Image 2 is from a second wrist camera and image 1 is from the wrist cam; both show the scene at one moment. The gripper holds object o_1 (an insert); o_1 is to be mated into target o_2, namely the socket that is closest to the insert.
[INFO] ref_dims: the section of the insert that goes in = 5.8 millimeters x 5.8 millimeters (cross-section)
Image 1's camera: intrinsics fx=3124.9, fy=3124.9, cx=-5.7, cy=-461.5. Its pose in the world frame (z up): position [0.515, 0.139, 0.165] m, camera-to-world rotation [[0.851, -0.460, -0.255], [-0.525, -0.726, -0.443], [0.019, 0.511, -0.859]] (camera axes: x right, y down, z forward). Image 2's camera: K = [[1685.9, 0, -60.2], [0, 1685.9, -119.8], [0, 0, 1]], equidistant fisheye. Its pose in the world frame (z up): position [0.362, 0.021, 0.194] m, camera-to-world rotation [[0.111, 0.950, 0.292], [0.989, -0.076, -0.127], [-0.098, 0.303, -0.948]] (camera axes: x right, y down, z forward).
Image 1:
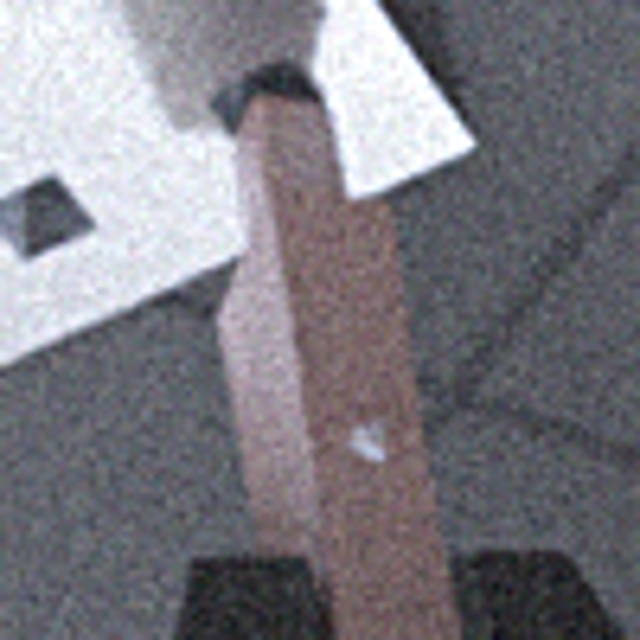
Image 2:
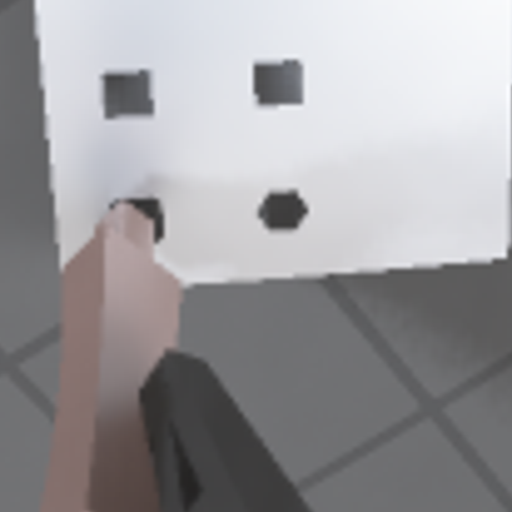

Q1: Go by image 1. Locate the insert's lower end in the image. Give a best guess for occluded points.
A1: [281, 125]

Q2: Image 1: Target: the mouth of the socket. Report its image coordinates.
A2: [270, 108]

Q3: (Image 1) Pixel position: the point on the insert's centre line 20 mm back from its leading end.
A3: [318, 360]

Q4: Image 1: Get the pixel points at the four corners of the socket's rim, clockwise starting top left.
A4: [203, 97], [289, 55], [337, 119], [251, 160]

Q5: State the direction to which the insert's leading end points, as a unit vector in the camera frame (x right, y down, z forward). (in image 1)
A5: [-0.03, -0.53, 0.85]

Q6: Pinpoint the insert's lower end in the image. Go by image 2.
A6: [124, 223]

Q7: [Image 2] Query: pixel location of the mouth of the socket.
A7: [136, 221]

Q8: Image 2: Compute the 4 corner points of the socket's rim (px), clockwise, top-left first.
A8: [109, 200], [160, 197], [163, 242], [112, 245]

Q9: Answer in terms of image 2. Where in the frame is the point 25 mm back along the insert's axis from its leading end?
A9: [119, 335]

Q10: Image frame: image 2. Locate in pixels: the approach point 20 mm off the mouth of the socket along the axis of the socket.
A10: [137, 308]

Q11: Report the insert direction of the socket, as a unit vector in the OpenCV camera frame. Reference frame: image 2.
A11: [0.10, -0.30, 0.95]

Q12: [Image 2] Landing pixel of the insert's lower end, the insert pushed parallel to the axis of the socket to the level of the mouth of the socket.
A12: [124, 222]

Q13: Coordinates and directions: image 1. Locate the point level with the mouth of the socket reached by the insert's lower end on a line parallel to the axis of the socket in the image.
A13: [281, 123]

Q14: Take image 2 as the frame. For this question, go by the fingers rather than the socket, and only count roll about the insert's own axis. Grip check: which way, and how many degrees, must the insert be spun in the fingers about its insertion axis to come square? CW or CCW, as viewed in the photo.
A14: CCW 12°

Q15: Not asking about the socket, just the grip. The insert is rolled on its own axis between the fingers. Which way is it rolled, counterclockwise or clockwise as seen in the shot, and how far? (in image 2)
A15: Clockwise, 12°

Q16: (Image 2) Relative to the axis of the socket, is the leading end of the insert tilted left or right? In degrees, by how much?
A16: 1° right

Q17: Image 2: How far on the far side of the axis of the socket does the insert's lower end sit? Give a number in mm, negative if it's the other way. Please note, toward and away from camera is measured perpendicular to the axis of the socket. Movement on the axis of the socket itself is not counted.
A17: +0.1

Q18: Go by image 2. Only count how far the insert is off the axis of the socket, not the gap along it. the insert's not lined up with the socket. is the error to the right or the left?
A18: to the left

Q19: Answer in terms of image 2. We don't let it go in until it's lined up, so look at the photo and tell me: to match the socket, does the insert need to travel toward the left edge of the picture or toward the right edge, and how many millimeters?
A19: Toward the right edge, 1.4 mm

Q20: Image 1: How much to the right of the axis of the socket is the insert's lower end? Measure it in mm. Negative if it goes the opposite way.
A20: +0.6
